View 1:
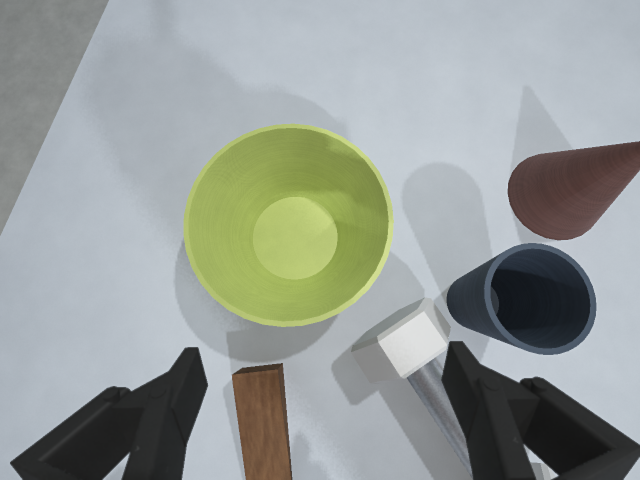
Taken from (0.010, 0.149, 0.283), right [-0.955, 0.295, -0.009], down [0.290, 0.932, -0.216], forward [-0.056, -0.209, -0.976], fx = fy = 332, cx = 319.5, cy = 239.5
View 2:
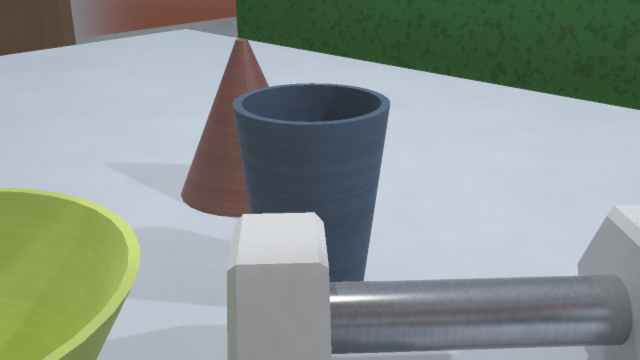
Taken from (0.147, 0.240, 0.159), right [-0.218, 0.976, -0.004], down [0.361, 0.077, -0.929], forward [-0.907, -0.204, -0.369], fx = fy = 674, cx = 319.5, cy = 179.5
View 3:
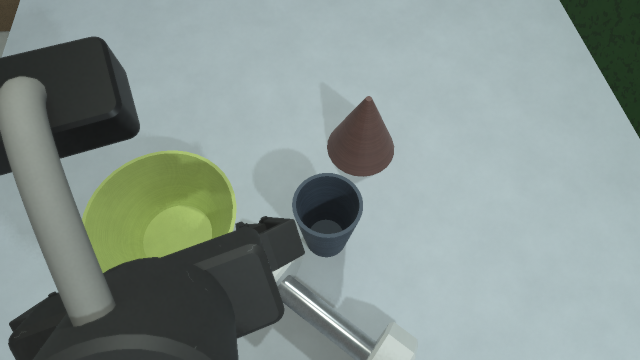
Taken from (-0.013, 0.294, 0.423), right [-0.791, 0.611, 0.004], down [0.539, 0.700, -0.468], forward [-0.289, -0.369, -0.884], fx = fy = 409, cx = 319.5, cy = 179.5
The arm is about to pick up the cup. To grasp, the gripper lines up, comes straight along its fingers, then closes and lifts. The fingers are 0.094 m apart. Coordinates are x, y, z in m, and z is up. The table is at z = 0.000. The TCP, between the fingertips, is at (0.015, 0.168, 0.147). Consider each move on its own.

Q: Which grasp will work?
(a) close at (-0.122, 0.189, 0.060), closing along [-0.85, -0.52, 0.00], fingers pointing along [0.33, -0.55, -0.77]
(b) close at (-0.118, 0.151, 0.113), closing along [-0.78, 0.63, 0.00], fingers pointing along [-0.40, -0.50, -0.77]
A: (a)

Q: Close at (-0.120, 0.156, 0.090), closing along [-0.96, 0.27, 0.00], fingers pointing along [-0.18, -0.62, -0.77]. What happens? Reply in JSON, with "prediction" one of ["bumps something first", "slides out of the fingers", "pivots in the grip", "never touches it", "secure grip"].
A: {"prediction": "secure grip"}

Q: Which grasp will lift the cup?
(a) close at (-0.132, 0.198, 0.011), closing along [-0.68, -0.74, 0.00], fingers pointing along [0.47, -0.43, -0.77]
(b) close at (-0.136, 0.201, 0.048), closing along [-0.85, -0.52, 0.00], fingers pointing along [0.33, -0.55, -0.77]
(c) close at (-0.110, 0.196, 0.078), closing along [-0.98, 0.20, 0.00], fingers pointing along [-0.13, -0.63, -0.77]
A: (c)

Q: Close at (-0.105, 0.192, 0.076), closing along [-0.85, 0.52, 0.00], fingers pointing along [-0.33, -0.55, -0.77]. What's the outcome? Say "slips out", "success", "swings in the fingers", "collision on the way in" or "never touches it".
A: success

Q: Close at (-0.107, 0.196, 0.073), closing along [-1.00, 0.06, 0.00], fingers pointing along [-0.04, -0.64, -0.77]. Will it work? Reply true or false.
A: true

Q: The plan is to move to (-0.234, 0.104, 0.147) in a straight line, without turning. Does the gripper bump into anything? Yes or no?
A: No

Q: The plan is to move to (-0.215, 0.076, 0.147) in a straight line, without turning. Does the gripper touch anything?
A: No.
